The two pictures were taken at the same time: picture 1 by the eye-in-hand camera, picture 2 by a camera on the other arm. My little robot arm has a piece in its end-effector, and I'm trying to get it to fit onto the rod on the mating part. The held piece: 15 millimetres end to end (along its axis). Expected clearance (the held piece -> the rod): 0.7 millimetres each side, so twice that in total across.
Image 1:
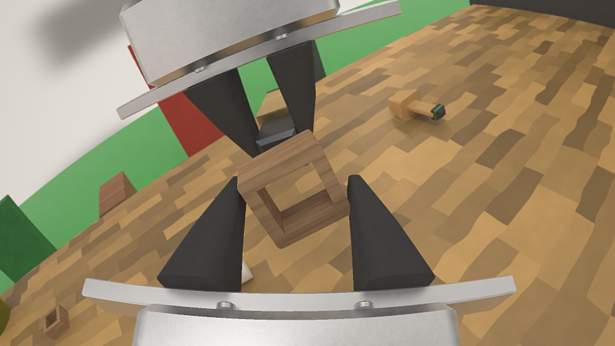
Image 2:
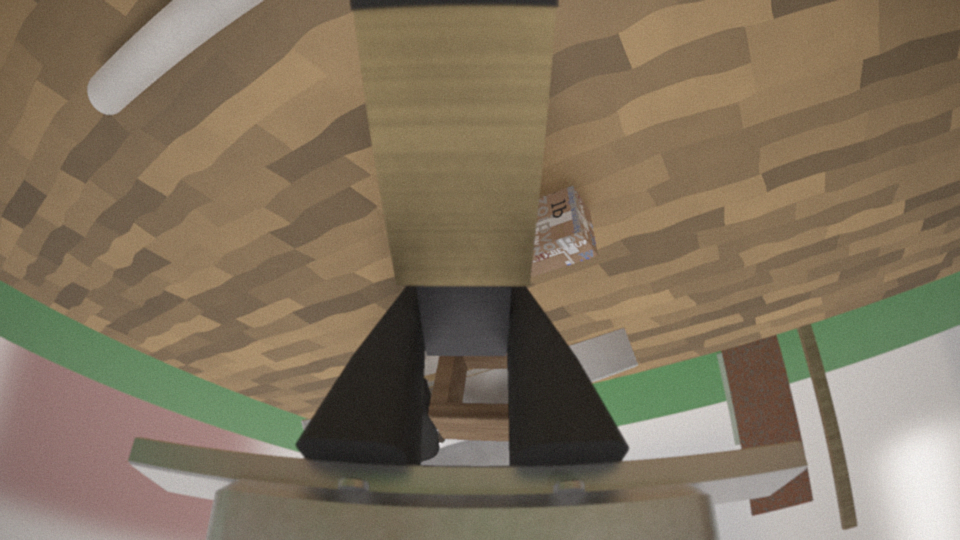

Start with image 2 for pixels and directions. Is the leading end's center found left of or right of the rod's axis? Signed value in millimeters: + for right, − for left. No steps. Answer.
+5

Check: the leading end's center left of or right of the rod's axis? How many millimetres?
5 mm right

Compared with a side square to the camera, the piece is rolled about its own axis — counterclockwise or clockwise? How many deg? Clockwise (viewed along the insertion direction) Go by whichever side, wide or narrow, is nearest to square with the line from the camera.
23 degrees counterclockwise

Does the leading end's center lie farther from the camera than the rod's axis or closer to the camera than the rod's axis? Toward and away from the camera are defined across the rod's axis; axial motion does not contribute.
Farther

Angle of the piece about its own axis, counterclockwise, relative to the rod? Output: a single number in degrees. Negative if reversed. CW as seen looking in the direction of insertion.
+7

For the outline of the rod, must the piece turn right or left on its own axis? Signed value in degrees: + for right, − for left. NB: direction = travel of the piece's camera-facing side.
+7

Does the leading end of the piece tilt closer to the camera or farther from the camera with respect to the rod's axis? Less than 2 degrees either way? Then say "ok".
ok

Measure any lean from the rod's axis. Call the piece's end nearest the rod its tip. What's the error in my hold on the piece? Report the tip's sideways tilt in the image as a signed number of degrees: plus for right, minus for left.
-11°

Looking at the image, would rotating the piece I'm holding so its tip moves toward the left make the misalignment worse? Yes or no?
Yes

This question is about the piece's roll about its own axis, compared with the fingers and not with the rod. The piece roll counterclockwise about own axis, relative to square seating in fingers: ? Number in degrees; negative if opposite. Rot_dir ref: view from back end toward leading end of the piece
+26
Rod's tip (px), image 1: (281,155)
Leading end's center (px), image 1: (291,180)
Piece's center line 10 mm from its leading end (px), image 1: (295,193)
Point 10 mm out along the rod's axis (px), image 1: (280,165)
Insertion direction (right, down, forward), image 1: [0.00, -0.46, 0.89]
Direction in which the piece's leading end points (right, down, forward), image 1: [-0.18, -0.41, 0.90]
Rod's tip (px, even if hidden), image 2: (467,328)
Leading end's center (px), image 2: (486,371)
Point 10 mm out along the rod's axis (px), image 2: (467,351)
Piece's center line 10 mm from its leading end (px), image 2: (492,388)
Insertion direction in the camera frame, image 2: [0.00, -0.67, -0.74]
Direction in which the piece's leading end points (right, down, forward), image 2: [-0.18, -0.65, -0.74]
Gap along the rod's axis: 22 mm
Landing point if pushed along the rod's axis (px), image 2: (486,324)
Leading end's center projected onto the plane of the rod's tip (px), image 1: (293,154)
